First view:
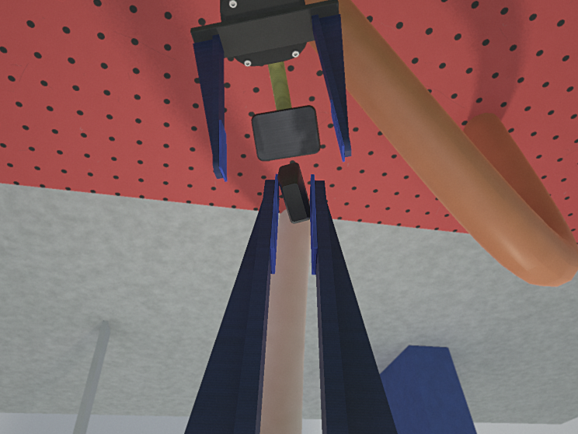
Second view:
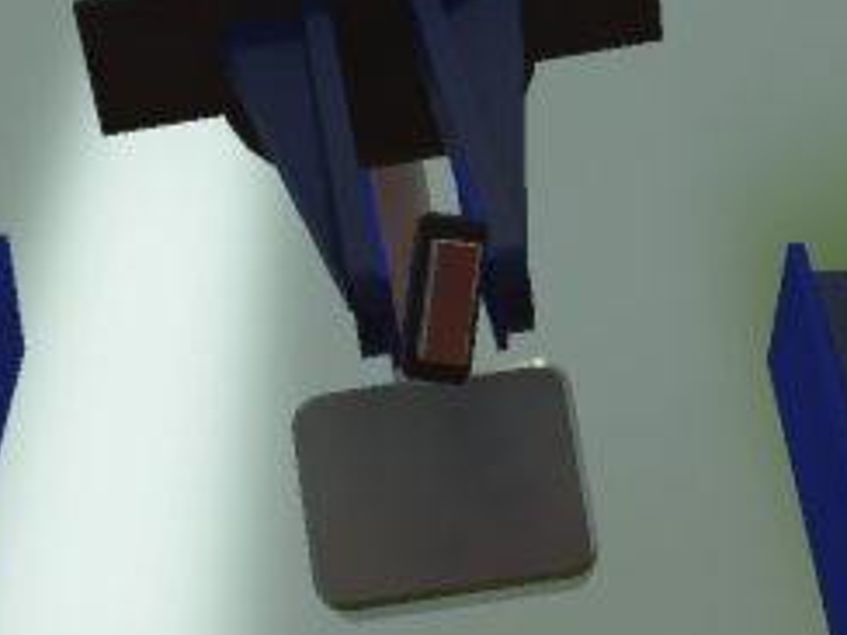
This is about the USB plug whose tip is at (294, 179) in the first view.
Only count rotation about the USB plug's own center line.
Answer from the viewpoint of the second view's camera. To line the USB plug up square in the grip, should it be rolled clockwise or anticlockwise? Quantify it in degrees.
16.6° anticlockwise
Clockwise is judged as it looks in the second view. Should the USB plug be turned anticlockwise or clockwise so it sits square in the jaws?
anticlockwise
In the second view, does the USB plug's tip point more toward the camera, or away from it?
toward
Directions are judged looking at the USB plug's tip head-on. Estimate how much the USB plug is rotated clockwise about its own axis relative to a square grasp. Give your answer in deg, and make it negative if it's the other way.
+16.6
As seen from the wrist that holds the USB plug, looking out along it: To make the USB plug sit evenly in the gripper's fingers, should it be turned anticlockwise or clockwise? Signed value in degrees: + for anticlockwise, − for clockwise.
-16.6
